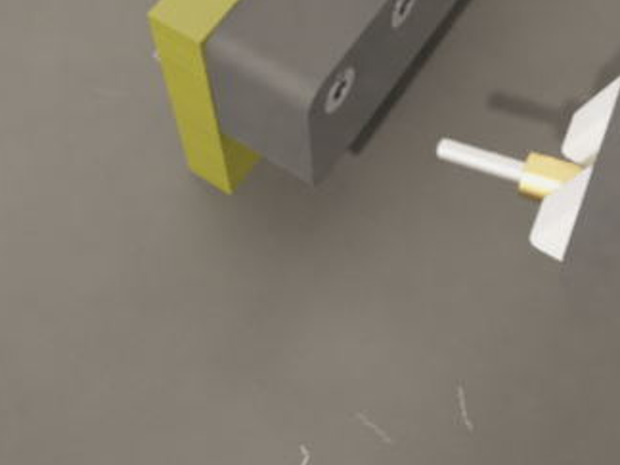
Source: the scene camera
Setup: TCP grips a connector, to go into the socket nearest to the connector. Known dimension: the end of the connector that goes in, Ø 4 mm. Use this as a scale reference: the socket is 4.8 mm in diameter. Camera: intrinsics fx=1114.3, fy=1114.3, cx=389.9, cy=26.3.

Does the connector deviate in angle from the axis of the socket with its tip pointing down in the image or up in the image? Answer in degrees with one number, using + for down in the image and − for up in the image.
+11.8
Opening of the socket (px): (340, 90)
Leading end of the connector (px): (439, 146)
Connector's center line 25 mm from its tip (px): (561, 184)
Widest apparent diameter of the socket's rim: 24 px
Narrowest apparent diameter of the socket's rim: 7 px
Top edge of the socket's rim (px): (345, 80)
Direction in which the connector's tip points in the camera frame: [-0.92, -0.26, 0.28]
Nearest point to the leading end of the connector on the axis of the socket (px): (438, 145)
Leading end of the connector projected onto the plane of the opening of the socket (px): (341, 91)
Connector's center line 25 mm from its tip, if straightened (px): (551, 209)
